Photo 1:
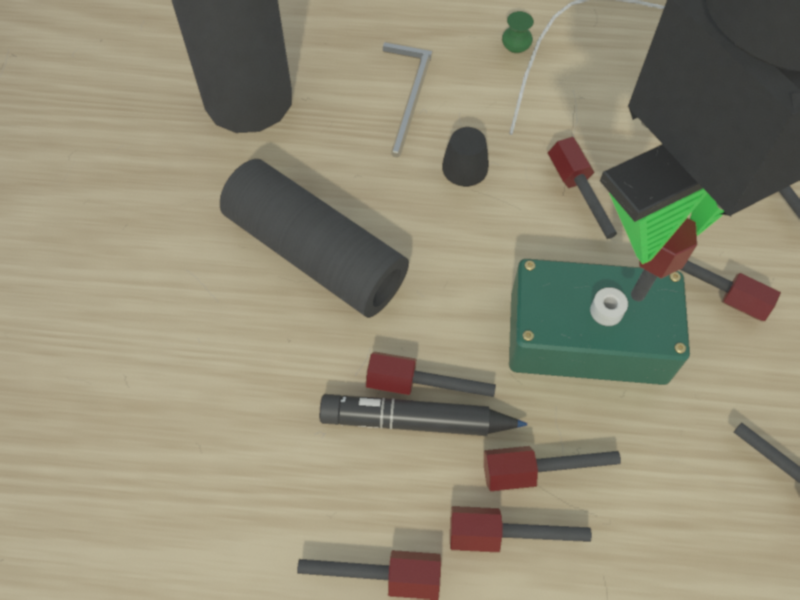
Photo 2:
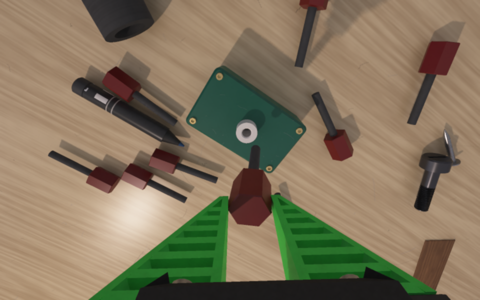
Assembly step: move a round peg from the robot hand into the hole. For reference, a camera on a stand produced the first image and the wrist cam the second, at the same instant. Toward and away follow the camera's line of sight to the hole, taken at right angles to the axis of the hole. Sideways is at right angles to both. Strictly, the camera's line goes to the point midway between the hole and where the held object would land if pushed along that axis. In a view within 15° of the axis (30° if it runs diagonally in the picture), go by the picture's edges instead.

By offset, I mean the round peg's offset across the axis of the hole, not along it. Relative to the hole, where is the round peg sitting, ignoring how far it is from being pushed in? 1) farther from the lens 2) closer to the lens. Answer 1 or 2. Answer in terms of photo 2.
1

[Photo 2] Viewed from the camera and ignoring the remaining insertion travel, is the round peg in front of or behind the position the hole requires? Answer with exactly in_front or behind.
behind

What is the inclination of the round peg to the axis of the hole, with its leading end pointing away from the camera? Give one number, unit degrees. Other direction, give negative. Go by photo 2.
-3.0

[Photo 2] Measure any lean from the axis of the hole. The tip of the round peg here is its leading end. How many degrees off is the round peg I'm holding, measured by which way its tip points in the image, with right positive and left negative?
5.0°

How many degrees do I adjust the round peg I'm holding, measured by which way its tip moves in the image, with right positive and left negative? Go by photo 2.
-5.0°
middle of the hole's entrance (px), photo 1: (611, 302)
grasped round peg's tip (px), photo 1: (637, 294)
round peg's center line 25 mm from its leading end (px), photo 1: (650, 273)
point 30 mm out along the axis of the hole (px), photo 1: (626, 271)
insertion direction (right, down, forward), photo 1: [0.00, 0.46, 0.89]
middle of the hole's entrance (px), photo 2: (246, 133)
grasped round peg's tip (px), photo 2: (255, 149)
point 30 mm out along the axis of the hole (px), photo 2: (246, 148)
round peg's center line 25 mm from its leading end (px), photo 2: (253, 167)
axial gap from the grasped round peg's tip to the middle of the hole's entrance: 14.1 mm
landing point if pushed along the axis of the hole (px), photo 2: (254, 142)
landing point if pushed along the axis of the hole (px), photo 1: (630, 308)
